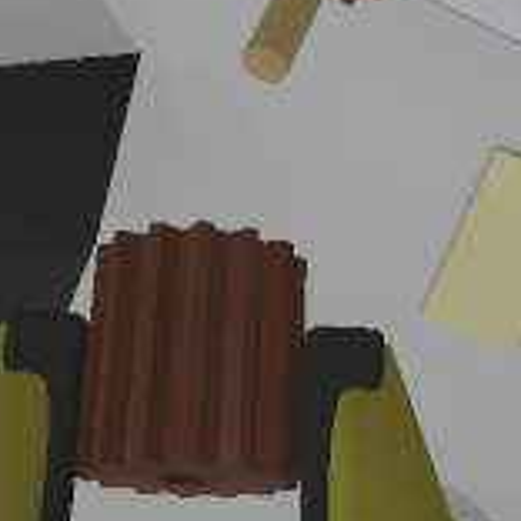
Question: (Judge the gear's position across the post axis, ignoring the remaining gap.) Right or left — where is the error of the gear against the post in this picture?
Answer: Right
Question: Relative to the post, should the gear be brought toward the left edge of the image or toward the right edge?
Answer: It should be brought toward the left edge.
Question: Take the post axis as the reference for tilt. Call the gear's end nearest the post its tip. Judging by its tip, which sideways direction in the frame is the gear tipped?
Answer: Left
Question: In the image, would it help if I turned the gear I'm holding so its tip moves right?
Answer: Yes
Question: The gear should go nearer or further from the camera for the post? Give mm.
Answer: Nearer, 2.1 mm.
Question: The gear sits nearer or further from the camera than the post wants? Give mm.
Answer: Further, 2.1 mm.
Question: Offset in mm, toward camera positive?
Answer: -2.1 mm
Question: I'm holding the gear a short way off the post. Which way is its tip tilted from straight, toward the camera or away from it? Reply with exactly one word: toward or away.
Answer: toward
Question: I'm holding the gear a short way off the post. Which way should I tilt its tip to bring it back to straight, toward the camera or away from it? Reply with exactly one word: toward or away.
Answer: away
